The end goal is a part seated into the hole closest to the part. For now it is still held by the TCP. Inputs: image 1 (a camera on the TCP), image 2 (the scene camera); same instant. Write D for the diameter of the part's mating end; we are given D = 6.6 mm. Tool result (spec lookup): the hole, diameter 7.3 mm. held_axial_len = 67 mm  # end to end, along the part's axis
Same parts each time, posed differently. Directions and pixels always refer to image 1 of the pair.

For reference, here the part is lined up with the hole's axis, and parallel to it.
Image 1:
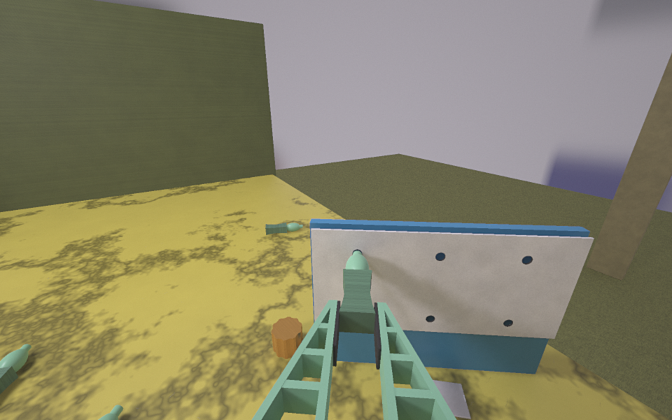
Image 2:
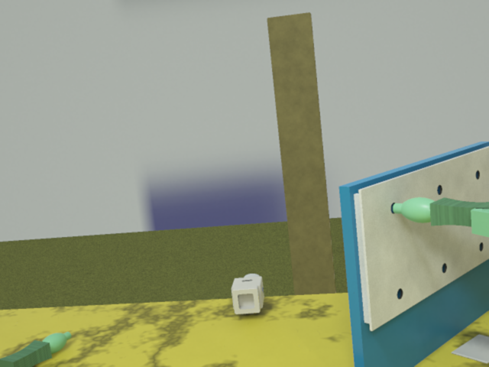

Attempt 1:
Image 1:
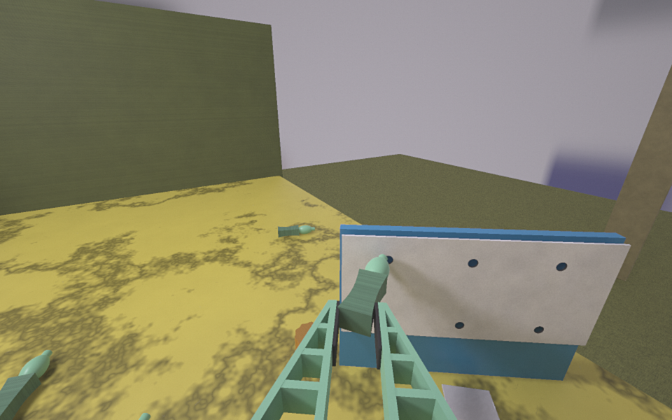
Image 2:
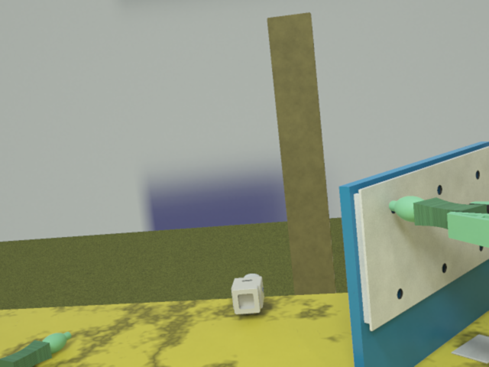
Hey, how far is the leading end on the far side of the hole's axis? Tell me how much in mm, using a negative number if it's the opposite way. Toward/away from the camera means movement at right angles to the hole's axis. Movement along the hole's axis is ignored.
-3.4

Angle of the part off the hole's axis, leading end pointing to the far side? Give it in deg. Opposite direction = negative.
4
